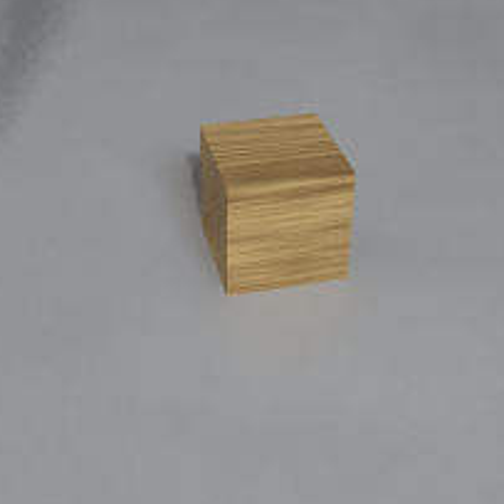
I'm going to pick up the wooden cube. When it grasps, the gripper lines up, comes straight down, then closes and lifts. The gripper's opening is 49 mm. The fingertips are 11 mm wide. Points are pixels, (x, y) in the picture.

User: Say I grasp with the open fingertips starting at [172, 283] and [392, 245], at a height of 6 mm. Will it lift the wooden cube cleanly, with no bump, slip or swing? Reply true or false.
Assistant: true
